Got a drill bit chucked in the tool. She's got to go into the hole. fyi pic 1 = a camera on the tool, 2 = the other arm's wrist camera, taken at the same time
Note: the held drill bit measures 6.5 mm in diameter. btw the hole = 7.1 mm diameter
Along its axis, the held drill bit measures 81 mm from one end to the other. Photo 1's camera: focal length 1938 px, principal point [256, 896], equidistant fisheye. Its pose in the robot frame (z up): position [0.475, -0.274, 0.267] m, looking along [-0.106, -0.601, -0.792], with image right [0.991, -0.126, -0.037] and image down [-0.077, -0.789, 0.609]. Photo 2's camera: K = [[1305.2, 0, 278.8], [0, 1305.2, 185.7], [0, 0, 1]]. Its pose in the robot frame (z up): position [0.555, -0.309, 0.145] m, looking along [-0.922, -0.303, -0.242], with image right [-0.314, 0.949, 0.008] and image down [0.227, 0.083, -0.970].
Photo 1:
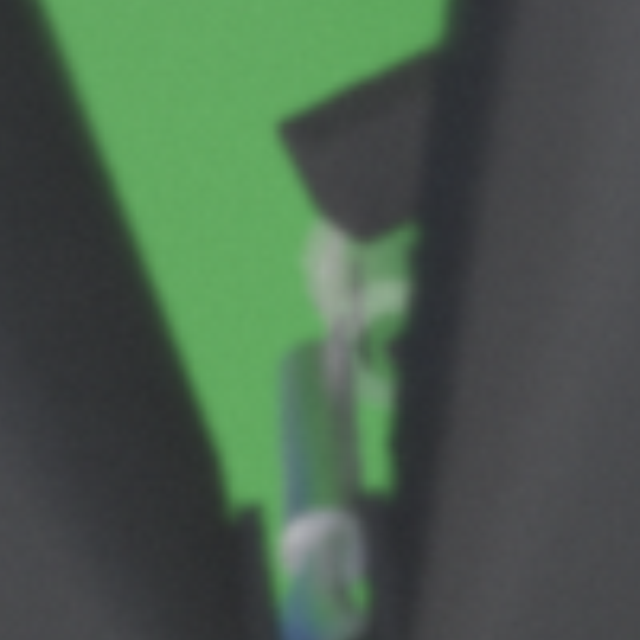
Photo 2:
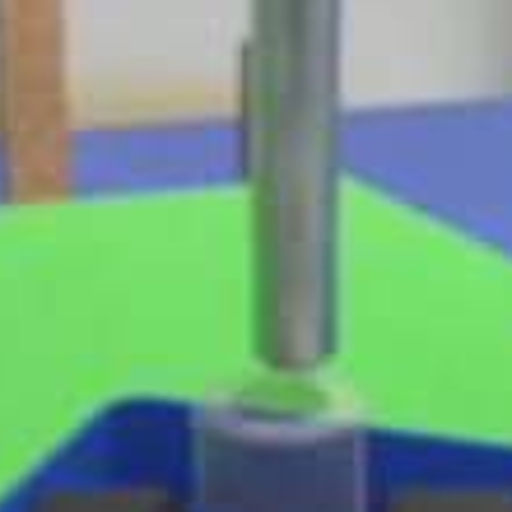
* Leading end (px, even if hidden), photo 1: [316, 369]
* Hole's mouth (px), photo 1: [397, 347]
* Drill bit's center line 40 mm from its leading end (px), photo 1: [329, 581]
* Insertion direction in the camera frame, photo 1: [0.00, -0.60, 0.80]
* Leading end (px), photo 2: [293, 357]
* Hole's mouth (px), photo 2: [279, 399]
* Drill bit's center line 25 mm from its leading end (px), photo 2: [294, 29]
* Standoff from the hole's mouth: 0.2 mm
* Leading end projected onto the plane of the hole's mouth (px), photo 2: [293, 358]
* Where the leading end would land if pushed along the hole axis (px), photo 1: [316, 368]
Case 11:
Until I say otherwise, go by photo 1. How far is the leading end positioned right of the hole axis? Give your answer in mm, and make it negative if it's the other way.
-7.2
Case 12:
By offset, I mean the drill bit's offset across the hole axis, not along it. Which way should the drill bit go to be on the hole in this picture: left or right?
right
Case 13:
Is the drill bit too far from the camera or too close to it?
Too far from the camera, by 1.2 mm.
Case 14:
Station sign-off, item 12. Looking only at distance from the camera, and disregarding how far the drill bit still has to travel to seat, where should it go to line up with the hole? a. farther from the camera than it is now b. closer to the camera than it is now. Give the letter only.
b
